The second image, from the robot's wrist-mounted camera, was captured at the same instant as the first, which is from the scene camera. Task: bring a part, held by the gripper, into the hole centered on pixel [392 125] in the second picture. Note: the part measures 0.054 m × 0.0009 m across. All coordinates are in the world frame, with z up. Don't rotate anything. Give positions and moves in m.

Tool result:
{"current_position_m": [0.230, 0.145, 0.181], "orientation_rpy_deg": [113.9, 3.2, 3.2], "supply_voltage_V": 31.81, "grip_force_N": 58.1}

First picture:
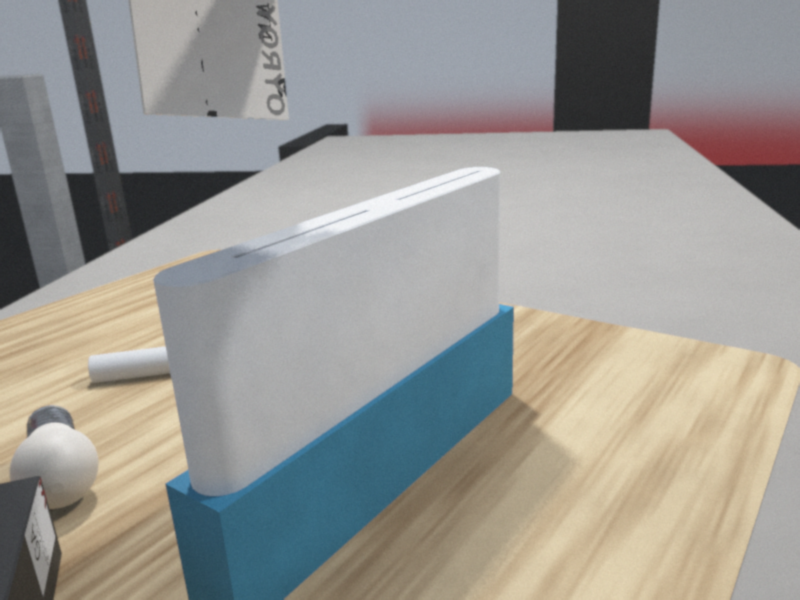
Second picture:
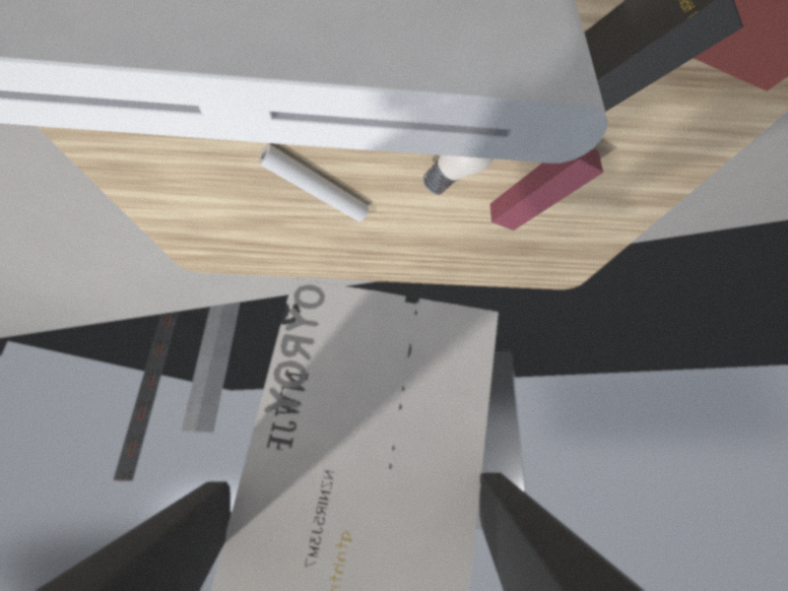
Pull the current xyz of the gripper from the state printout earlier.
[0.230, 0.145, 0.181]

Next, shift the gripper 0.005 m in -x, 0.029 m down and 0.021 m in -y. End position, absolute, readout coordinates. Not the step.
[0.225, 0.124, 0.152]
